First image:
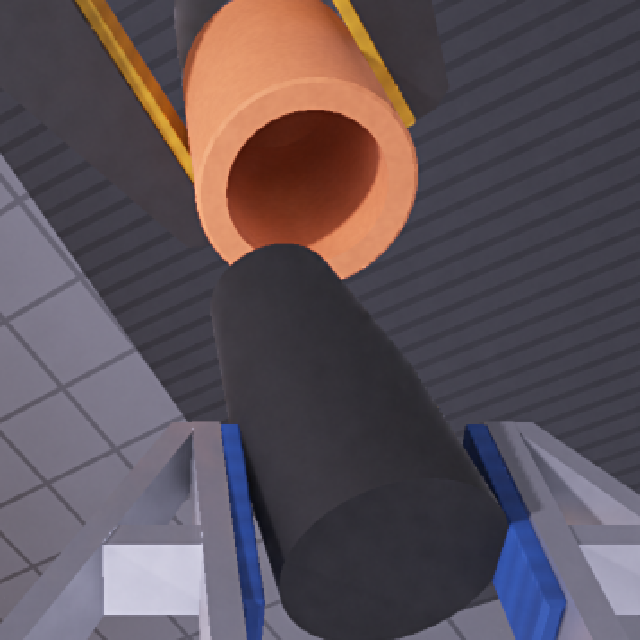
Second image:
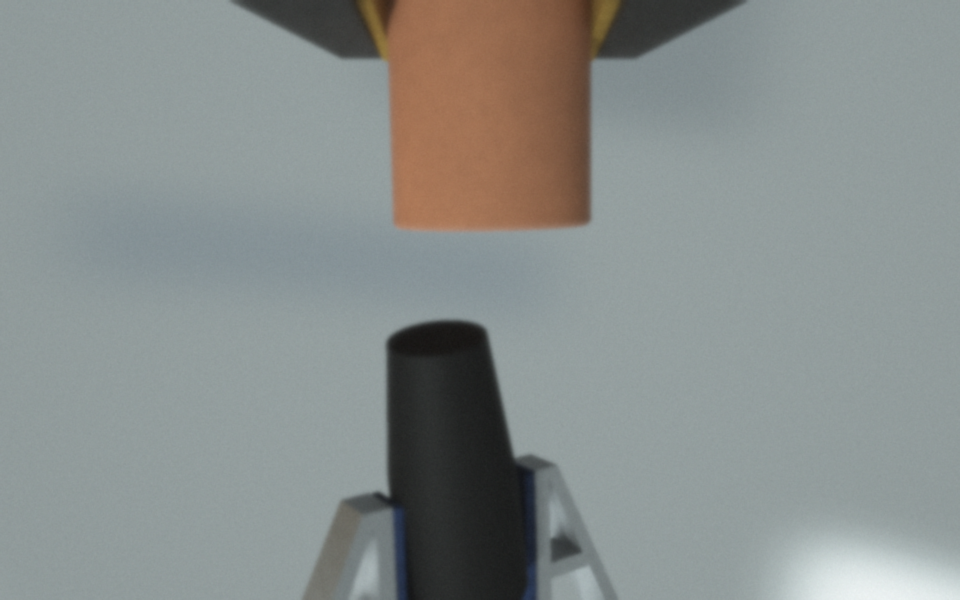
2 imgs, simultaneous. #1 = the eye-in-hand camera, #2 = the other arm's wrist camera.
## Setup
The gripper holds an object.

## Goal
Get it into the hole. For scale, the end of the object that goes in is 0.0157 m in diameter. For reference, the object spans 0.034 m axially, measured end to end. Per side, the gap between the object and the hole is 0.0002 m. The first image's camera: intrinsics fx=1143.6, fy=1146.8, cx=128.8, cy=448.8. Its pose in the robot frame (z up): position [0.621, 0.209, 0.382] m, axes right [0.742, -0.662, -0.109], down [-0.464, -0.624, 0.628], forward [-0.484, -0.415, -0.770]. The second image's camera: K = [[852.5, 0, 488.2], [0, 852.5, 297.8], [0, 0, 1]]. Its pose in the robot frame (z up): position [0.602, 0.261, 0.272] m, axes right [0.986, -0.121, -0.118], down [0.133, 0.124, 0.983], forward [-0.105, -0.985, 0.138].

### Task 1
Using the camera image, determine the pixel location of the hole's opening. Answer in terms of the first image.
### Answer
[307, 189]

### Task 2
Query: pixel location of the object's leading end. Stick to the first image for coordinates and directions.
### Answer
[272, 299]

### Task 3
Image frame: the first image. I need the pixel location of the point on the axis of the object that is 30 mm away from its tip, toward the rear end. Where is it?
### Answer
[376, 527]

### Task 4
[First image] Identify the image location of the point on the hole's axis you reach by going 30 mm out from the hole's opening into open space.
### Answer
[356, 338]

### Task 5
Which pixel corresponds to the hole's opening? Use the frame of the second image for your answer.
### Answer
[492, 225]

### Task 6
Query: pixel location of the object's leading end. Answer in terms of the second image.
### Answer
[436, 337]

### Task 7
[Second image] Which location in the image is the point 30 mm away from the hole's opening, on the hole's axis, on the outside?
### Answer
[496, 483]

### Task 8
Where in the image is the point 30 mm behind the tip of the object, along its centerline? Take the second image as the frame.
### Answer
[461, 557]

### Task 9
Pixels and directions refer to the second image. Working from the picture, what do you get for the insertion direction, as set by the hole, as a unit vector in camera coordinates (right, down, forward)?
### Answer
[-0.02, -0.99, -0.14]

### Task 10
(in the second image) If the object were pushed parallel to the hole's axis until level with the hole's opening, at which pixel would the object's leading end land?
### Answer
[434, 225]

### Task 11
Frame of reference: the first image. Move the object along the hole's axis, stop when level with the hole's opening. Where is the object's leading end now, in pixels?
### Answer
[259, 240]

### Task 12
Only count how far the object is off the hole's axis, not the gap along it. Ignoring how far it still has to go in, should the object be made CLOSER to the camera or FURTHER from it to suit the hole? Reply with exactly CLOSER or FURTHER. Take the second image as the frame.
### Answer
CLOSER

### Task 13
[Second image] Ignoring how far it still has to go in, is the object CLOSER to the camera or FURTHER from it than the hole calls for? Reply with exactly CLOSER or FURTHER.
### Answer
FURTHER

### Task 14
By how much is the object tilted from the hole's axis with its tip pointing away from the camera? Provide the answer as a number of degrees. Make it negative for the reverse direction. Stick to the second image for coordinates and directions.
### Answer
-10

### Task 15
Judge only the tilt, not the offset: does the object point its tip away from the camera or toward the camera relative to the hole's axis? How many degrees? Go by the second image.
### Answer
toward, 10°

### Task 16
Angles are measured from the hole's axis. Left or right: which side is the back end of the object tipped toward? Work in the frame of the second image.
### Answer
Right

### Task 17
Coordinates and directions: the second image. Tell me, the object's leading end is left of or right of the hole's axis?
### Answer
left
